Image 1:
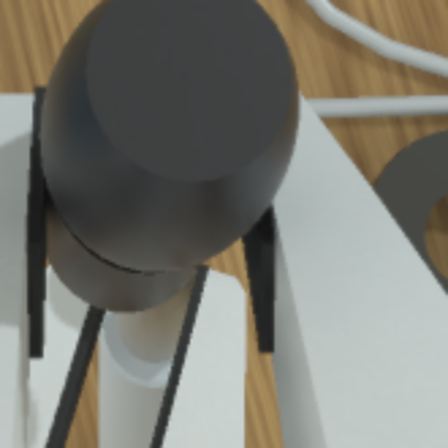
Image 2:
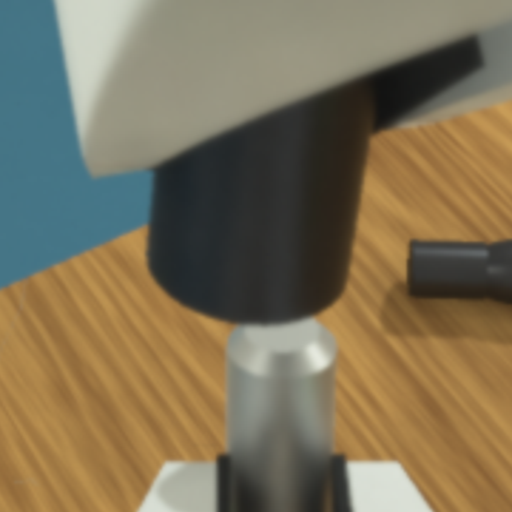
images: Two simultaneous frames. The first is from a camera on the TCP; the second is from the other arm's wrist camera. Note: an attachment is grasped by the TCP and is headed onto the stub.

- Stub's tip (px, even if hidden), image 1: (167, 203)
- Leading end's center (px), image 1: (123, 221)
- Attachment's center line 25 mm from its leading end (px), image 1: (149, 163)
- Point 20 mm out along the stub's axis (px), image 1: (175, 140)
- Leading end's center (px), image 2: (247, 264)
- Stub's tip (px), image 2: (282, 330)
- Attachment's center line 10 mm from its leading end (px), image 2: (260, 162)
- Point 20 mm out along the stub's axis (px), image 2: (284, 128)
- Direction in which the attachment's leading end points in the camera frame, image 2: [-0.10, 0.90, 0.41]
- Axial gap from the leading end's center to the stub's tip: 11 mm
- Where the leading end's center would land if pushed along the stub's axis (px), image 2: (246, 372)
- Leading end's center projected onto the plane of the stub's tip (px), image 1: (122, 251)

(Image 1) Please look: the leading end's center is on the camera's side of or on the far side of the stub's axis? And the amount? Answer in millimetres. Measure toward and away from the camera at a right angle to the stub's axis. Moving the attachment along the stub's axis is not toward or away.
5 mm to the camera's side

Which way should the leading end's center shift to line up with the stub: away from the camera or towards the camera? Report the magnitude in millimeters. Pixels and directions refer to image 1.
5 mm away

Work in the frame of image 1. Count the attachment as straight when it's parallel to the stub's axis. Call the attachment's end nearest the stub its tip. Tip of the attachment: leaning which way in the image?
Left

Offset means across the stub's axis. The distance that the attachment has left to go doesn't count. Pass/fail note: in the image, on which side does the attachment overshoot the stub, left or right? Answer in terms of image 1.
Left

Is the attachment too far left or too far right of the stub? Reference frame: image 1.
left

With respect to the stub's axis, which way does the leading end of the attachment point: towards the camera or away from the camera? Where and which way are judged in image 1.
Away

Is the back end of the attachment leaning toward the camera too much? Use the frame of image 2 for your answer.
Yes

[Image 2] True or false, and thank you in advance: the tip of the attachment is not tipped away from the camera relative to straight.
False
